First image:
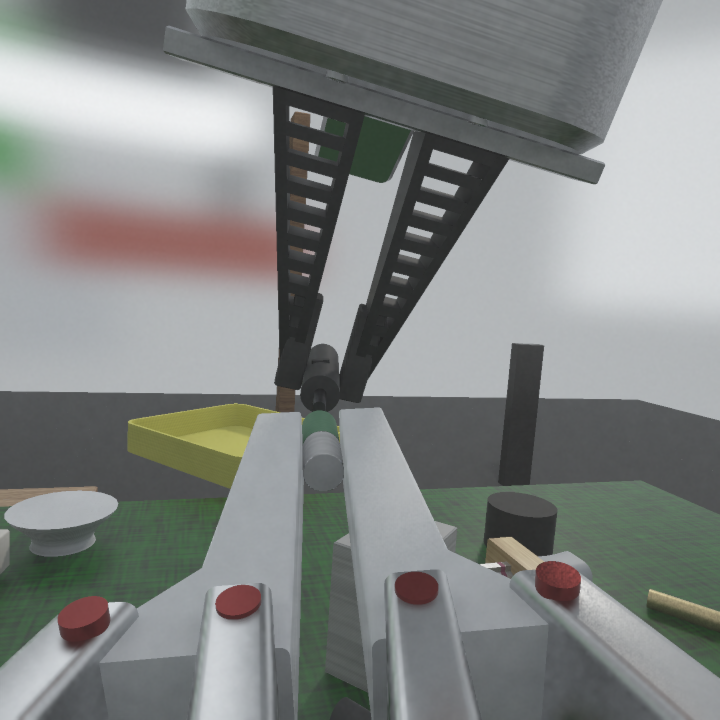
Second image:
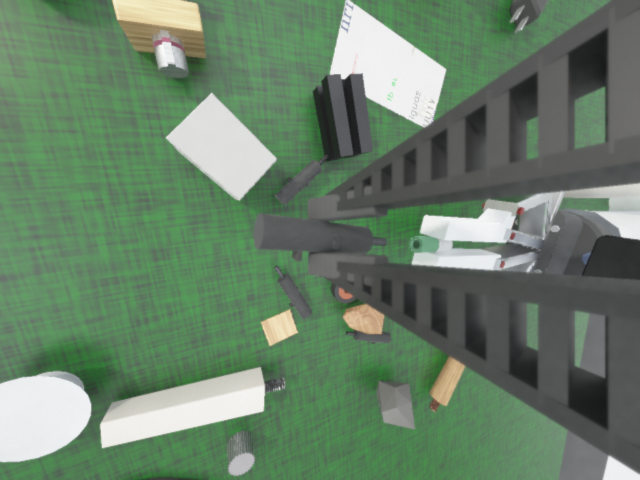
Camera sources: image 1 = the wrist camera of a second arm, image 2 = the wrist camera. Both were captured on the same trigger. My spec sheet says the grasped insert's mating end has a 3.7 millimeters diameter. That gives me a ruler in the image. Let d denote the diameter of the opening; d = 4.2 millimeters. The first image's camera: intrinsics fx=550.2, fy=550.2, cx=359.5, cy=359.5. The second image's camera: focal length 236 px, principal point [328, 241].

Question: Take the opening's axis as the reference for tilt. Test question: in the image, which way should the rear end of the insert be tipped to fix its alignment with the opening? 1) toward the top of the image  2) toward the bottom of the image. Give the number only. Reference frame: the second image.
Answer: 2
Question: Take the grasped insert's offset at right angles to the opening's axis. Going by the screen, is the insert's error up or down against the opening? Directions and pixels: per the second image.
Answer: The error is up on the screen.
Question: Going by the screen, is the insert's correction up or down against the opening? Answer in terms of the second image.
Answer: The correction is down on the screen.
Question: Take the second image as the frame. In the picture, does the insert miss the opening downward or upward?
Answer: It misses upward in the picture.
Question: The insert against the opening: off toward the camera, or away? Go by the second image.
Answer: away
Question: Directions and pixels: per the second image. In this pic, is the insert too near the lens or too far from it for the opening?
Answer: Too far
